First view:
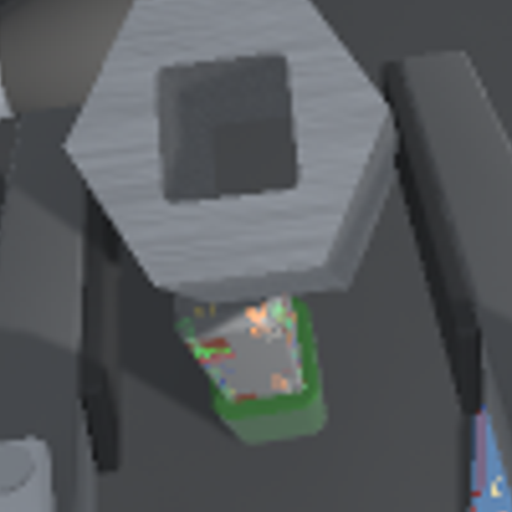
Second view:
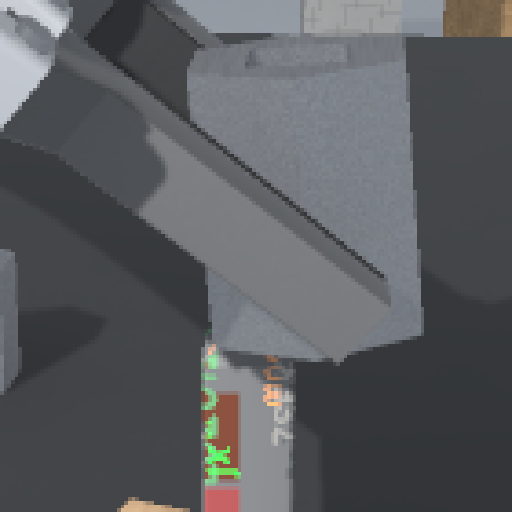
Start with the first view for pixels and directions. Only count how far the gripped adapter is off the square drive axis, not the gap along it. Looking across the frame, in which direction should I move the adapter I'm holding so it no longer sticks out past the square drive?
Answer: To the left.
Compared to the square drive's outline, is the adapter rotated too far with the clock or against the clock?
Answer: with
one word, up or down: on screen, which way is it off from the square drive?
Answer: up
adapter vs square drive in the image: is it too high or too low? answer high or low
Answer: high
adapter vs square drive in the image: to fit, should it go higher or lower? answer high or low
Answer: low
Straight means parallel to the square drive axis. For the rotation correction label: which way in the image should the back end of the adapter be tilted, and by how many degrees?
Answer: Right, 4°
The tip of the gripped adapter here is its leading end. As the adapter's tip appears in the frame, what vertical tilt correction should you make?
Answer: Tip tilted down
